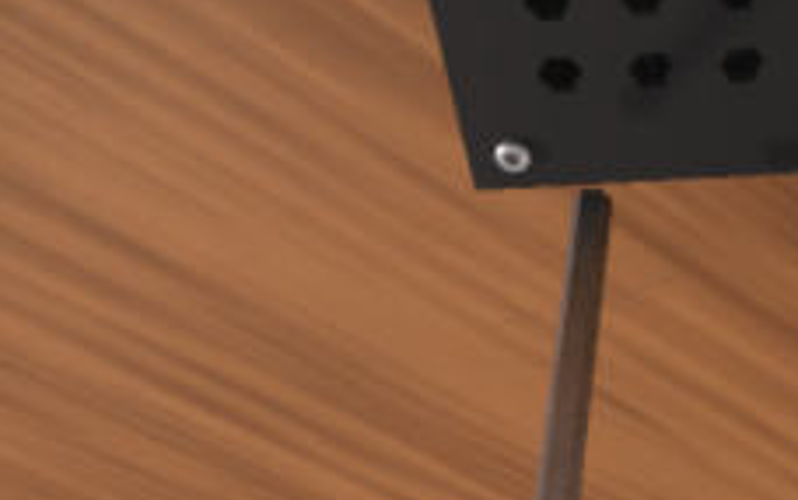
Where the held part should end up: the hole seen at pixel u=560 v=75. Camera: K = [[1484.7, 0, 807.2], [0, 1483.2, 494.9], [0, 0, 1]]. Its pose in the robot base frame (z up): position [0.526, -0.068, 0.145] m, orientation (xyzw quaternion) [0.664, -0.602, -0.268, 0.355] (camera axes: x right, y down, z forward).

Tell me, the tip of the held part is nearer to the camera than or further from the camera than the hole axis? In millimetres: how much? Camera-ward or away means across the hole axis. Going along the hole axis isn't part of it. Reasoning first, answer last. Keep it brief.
Leading end at (593, 200), hole at (560, 75)
Gap along the axis ≈ 9.8 mm
Pushed straight in, it lands at (594, 143)
Its miss has a component of 65.5 px further from the camera
Scale that way ≈ 7.15 px/mm
Offset = 65.5 / 7.15 = 9.2 mm
So: further, 9.2 mm
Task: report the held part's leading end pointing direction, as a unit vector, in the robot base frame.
[0.05, -0.07, -1.00]
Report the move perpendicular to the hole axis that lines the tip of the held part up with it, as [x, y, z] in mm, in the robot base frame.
[9.2, 3.9, 0.0]
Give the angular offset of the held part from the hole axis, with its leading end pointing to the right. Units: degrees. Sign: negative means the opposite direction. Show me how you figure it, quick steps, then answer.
Leading end at (593, 200)
30 mm back along its center line: (567, 409)
If it were straight, that would be at (589, 402)
The difference has a component of 20.8 px to the left
At about 10.11 px/mm, that's 20.8 / 10.11 = 2.1 mm
Its rear end leans asin(2.1 / 30) = 4° that way, so its leading end points to the right
So: +4
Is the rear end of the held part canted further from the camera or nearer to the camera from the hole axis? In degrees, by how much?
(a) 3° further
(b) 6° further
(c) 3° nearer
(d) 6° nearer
a
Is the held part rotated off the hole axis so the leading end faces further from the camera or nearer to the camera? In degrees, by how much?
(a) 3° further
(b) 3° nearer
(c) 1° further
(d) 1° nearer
b
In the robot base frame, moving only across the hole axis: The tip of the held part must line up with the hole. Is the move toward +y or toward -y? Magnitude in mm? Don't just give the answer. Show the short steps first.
Move to the right ≈ -4.1 mm, along [-0.02, -1.00, 0.00]
Move further from the camera ≈ -9.2 mm, along [-1.00, 0.02, 0.00]
y: -4.1 × -1.0 + -9.2 × 0.02 = 3.9 mm
So: +y, 3.9 mm
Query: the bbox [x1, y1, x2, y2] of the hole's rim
[537, 57, 584, 92]
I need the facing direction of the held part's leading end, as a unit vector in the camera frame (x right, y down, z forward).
[0.00, -0.82, 0.58]
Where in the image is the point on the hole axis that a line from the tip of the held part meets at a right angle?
(558, 132)
